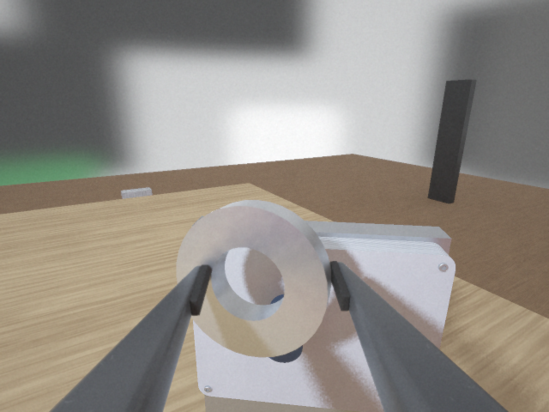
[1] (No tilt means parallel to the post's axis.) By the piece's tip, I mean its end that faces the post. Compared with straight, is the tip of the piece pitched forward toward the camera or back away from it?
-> The tip is pitched back away from the camera.
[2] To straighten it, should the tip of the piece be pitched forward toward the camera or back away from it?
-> The tip should be pitched forward toward the camera.
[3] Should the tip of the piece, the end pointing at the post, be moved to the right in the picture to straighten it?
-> No
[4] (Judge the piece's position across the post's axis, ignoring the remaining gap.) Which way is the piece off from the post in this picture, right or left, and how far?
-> Left, 14.6 mm
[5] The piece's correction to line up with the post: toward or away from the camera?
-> Away
